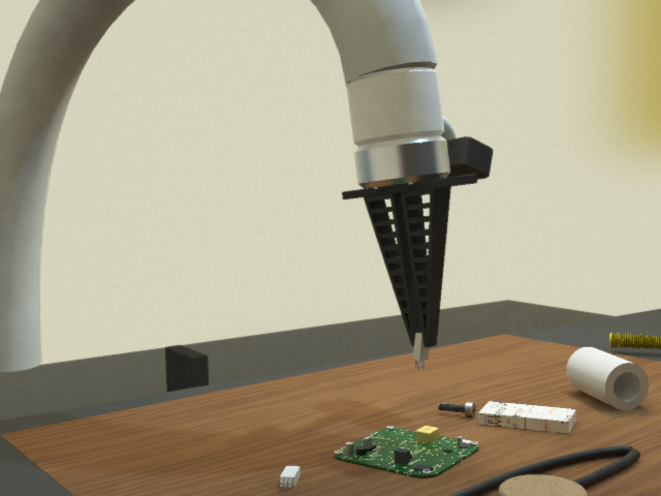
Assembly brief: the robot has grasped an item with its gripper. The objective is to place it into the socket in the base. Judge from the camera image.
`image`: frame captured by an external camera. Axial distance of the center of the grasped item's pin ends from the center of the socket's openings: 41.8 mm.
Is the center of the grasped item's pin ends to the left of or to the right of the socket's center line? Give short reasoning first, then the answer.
Tip at (419, 368), socket at (427, 429)
Gap along the axis ≈ 41.8 mm
Pushed straight in, it lands at (420, 428)
Its miss has a component of 6.7 px to the left
Scale that way ≈ 1.46 px/mm
Offset = 6.7 / 1.46 = 4.6 mm
Answer: Left

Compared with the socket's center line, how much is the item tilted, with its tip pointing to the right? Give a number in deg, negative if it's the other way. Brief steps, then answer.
Tip at (419, 368)
20 mm back along its center line: (422, 340)
If it were straight, that would be at (419, 340)
The difference has a component of 3.5 px to the right
At about 1.47 px/mm, that's 3.5 / 1.47 = 2.4 mm
Its rear end leans asin(2.4 / 20) = 7° that way, so its tip points to the left
Answer: -7

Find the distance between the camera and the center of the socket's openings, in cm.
58.4 cm

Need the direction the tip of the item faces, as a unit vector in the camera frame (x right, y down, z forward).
[-0.09, 0.99, 0.11]
